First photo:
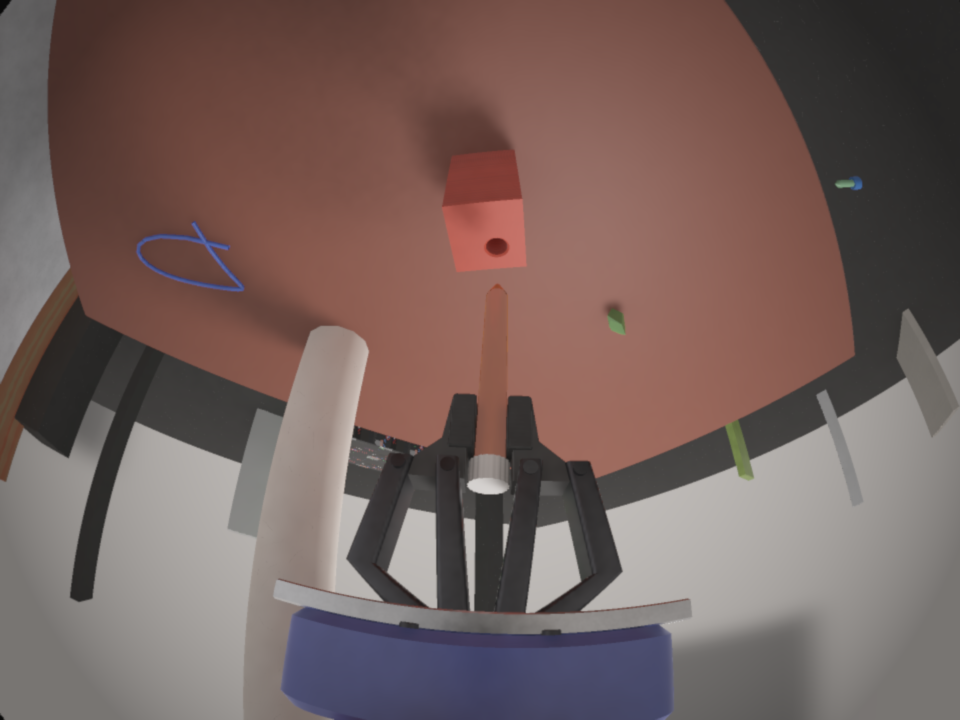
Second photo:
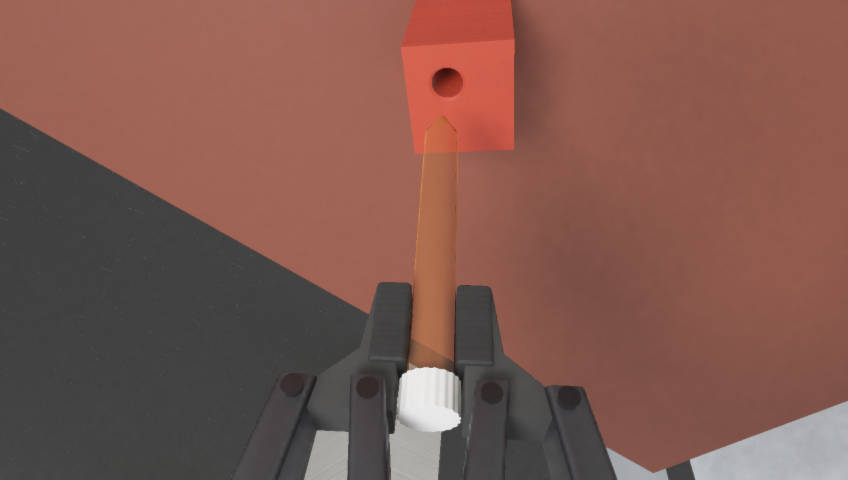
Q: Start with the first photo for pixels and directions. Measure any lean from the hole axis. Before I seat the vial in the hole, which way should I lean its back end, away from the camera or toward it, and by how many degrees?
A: Away from the camera, by 7 degrees.
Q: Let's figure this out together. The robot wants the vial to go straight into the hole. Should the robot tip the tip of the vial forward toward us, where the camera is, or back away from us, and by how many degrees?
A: Forward toward us, 7 degrees.
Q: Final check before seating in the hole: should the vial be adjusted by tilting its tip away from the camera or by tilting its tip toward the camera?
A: It should be adjusted by tilting its tip 7° toward the camera.
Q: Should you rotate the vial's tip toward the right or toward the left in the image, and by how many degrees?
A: Toward the left, 2°
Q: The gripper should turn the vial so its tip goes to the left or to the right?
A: So the tip goes to the left.
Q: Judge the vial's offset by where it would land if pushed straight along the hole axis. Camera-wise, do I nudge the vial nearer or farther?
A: nearer
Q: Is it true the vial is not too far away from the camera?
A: No
